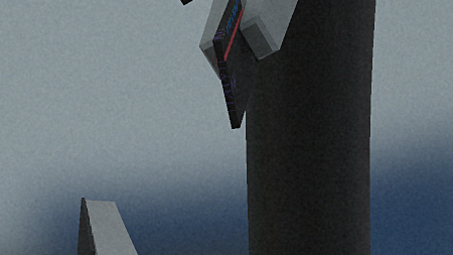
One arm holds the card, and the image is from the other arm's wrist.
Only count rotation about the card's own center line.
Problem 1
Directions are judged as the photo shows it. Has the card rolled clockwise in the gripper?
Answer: yes
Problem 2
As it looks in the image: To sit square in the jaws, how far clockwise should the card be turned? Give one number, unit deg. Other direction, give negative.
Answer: -19
